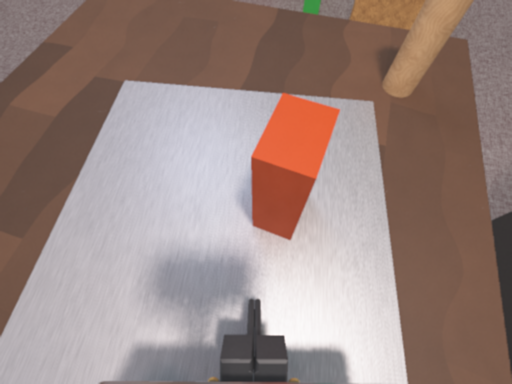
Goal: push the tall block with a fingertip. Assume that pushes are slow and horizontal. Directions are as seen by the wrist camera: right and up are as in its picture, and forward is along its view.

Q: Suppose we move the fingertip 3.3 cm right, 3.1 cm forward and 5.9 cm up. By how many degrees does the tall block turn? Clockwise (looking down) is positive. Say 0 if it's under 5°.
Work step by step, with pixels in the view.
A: The push goes from (254, 314) to (296, 219).
In the view, it goes mostly up.
The center of mass is at (287, 179). Projected to the push's height, it's at (282, 201).
The push's line passes right of the center of mass.
Pushing up, right of the center of mass, turns it counterclockwise.
Answer: -28
